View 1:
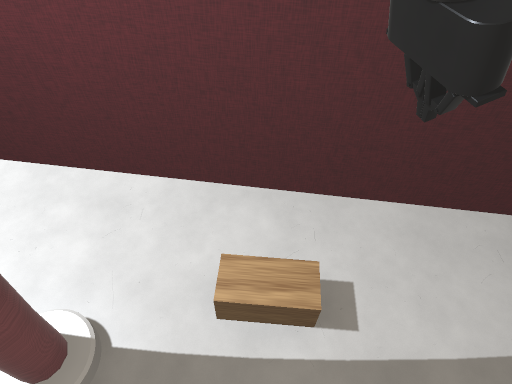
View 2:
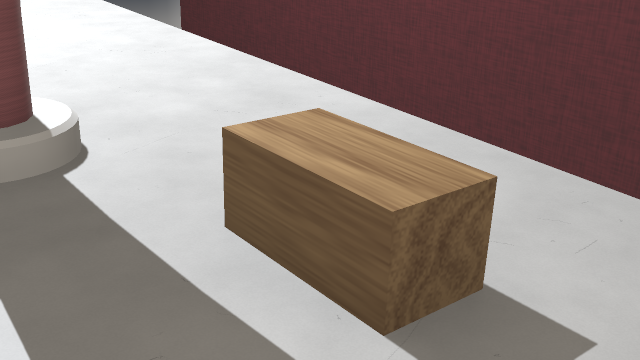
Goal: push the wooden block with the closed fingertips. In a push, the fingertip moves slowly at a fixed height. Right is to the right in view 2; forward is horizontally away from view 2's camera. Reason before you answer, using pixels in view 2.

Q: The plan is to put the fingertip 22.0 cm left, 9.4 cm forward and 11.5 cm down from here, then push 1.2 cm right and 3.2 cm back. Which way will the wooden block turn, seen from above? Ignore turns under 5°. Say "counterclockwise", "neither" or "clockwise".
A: Center of mass: (346, 204)
Path: (286, 123) to (311, 146)
The line of the push goes through the center of mass.
That leaves almost no lever to turn it.
Answer: neither
